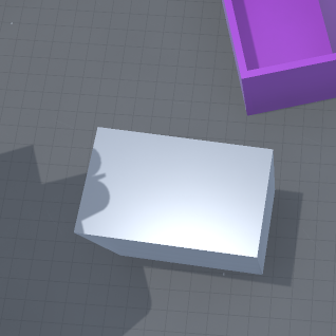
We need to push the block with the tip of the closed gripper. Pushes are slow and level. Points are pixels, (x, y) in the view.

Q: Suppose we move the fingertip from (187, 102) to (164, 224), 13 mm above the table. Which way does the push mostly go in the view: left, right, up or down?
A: down

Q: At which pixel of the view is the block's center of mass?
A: (188, 208)

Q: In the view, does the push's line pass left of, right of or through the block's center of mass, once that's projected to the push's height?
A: Left of it

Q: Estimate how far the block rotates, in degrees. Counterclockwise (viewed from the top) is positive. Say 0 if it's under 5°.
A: 61
